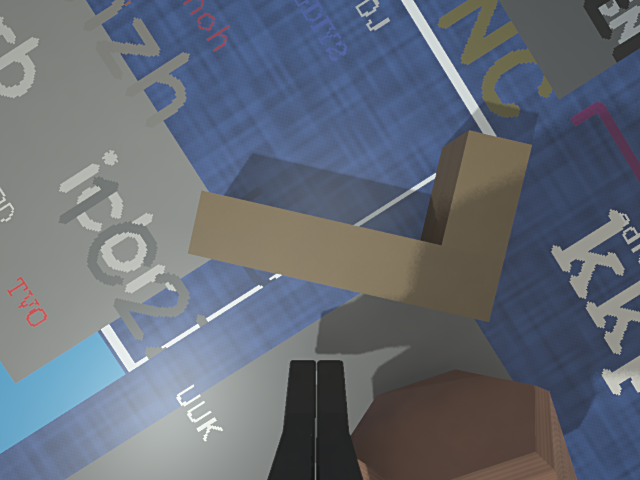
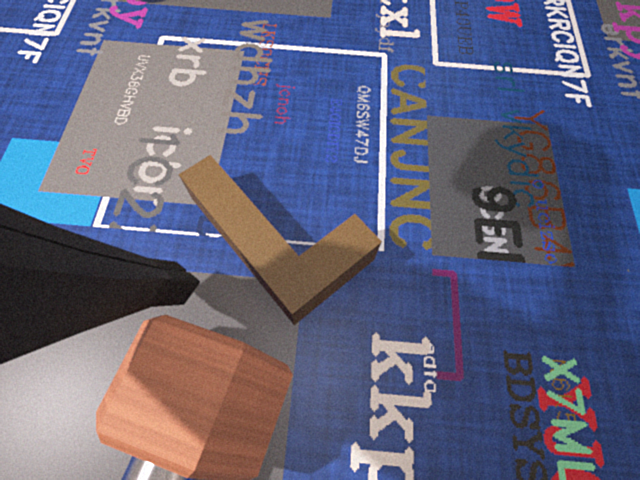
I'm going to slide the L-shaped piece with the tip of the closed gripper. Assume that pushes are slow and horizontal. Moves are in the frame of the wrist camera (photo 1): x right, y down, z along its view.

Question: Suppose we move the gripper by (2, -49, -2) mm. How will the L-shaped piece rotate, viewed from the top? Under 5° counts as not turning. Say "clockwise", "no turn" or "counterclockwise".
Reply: clockwise

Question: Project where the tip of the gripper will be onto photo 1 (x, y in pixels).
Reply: (322, 221)

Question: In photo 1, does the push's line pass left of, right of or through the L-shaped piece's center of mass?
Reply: Left of it
